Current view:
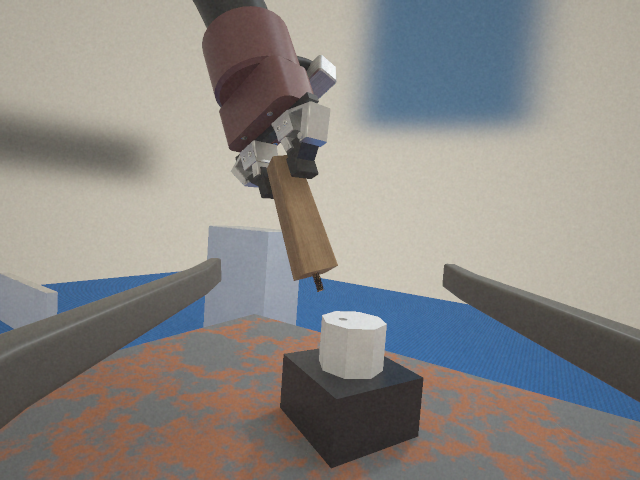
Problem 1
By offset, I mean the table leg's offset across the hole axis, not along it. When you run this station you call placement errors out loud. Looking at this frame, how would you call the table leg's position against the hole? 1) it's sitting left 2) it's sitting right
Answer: 1

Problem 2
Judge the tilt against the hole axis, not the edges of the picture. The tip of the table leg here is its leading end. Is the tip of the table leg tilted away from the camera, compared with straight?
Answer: No

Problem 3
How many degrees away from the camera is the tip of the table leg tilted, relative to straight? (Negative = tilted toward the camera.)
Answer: -14°

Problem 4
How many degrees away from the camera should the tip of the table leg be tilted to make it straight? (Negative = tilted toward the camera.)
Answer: 14°

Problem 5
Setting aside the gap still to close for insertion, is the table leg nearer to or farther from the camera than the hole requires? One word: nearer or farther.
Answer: nearer

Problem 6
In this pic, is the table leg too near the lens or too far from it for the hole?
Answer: Too near

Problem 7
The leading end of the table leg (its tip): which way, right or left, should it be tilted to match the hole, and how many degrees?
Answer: Left, 22°

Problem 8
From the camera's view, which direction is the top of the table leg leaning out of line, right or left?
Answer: Left
